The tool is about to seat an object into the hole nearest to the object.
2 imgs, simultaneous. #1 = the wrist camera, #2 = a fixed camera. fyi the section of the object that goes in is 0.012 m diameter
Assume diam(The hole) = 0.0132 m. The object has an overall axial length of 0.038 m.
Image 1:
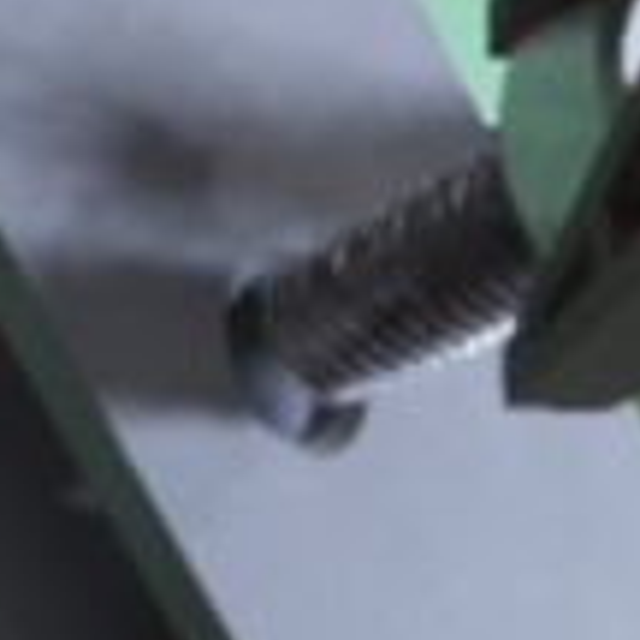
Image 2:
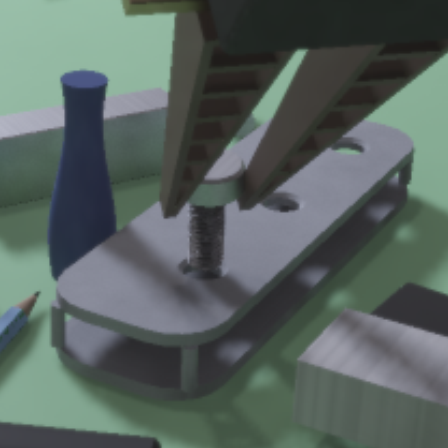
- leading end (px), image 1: (317, 333)
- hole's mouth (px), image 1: (299, 353)
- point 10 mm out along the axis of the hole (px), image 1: (404, 315)
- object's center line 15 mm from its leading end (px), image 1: (467, 258)
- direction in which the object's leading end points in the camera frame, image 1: [-0.54, 0.27, 0.80]
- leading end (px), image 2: (205, 261)
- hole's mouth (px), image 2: (202, 267)
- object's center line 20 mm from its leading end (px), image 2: (207, 209)
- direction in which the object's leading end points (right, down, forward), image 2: [-0.02, 0.82, 0.57]
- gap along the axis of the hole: 0.0034 m
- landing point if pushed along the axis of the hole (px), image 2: (204, 270)
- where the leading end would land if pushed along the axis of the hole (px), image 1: (283, 346)
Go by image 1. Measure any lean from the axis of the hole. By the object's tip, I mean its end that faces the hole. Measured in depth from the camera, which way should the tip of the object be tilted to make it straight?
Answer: Toward the camera
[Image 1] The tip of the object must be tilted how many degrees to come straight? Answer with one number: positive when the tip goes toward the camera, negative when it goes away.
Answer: +3°
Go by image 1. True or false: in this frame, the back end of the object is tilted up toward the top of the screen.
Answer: True
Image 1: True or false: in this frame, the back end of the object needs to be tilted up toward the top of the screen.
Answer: False
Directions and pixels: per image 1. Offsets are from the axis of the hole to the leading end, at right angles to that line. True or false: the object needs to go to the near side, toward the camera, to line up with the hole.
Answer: False
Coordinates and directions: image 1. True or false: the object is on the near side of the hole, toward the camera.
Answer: True
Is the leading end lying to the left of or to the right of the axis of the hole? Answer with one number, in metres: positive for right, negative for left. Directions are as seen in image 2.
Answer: 0.0006
